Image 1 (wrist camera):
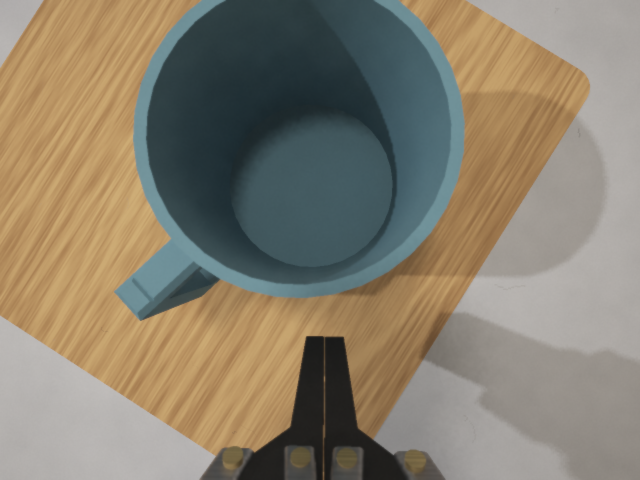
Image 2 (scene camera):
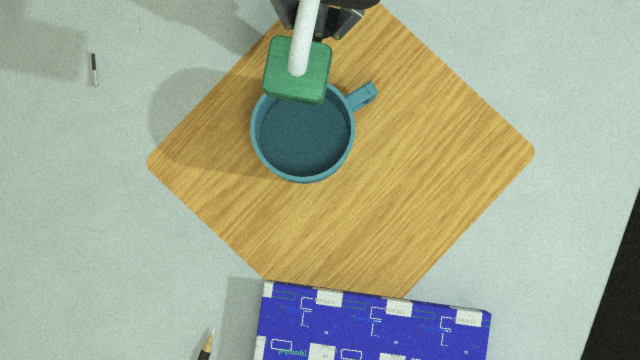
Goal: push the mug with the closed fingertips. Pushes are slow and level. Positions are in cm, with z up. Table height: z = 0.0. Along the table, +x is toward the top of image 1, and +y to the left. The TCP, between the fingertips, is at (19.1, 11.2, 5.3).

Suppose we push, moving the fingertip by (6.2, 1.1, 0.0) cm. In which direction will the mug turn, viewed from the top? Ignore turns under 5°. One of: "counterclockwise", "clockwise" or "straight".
straight

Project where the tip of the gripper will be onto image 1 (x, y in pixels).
(293, 191)

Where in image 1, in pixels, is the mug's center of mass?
(296, 181)

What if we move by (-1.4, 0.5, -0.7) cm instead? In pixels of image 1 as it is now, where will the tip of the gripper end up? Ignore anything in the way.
(312, 394)

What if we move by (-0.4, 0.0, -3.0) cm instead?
(324, 351)

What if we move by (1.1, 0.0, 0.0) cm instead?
(324, 332)

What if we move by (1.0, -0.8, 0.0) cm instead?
(348, 337)

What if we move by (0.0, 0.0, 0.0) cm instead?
(323, 364)

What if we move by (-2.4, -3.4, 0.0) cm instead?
(421, 431)
